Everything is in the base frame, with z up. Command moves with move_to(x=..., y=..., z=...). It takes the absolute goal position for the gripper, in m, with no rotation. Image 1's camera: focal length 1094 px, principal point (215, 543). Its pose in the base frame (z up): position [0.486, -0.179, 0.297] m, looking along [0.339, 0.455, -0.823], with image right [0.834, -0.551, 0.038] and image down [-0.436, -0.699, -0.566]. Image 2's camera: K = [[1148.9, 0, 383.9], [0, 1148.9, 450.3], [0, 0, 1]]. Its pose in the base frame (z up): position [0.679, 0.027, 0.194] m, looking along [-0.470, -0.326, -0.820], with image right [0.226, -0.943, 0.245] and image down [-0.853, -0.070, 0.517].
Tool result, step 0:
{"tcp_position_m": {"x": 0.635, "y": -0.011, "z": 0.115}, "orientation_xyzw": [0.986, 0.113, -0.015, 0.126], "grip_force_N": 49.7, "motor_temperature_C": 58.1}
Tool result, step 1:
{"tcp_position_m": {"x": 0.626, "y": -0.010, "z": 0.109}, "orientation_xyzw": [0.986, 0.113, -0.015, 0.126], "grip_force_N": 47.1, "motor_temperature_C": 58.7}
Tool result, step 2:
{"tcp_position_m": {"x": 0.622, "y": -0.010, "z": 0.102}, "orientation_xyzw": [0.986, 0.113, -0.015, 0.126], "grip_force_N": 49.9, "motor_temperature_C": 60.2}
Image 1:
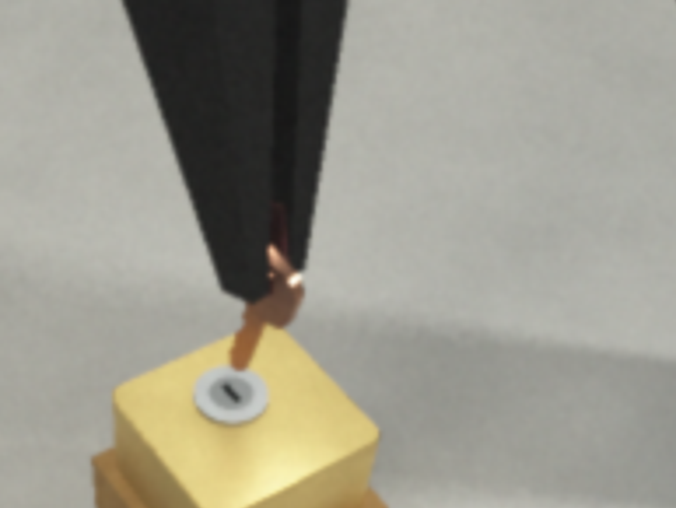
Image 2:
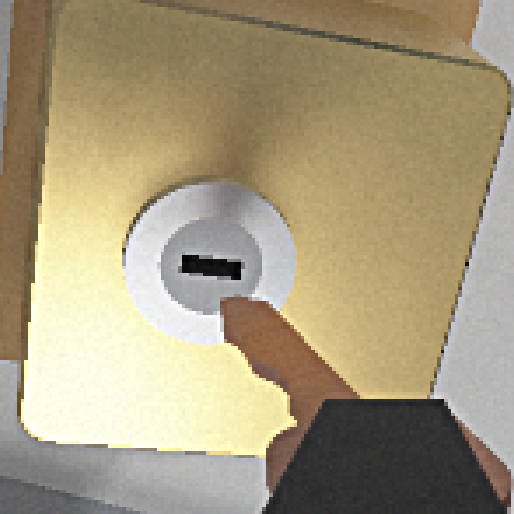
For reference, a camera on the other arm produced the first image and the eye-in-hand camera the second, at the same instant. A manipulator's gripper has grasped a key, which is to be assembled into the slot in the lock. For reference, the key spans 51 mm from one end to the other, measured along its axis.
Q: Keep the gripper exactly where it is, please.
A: move_to(x=0.622, y=-0.010, z=0.102)
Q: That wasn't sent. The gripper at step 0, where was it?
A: {"x": 0.635, "y": -0.011, "z": 0.115}
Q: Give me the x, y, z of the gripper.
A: {"x": 0.622, "y": -0.010, "z": 0.102}
